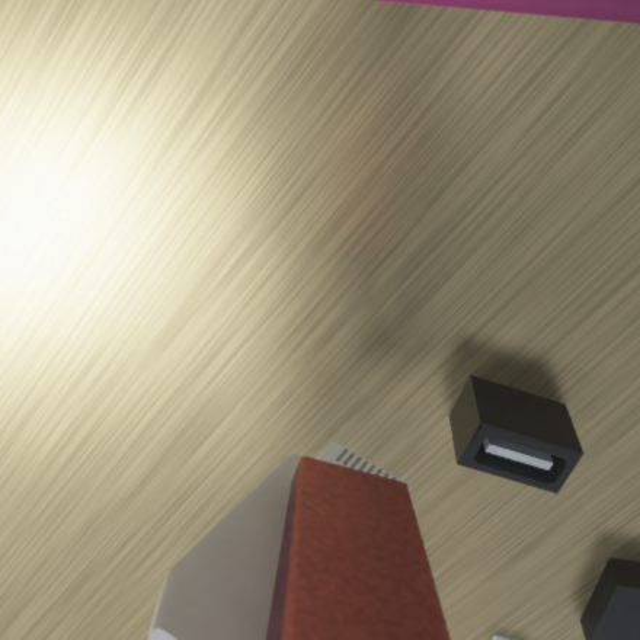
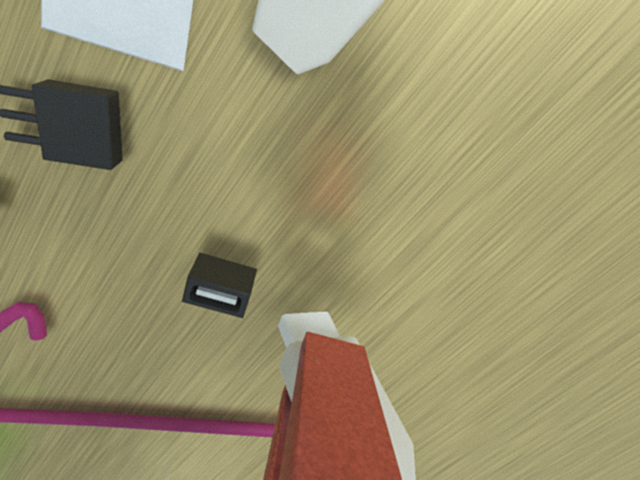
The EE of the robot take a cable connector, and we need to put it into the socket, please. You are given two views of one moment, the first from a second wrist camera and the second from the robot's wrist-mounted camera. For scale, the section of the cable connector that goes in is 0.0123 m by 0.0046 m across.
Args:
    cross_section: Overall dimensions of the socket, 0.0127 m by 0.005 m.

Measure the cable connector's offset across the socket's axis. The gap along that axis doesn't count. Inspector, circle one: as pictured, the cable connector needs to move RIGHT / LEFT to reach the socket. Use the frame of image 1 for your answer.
Right
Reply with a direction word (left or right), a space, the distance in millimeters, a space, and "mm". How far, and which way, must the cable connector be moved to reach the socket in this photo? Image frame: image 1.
right 21 mm
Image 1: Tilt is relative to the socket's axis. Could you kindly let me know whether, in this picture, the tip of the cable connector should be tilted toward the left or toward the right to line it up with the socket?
The tip should be tilted toward the left.
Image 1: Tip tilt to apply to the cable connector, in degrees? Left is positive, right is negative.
+20°
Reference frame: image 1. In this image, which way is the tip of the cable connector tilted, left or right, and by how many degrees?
Right, 20 degrees
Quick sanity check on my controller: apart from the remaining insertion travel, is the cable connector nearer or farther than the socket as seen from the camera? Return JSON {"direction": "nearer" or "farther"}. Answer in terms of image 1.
{"direction": "nearer"}
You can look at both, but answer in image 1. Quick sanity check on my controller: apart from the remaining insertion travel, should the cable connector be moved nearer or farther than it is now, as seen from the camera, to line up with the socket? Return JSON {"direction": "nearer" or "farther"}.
{"direction": "farther"}
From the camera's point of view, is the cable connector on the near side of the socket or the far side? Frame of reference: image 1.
The near side.
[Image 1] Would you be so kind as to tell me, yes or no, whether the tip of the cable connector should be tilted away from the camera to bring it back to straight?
No
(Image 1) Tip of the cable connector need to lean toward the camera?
Yes
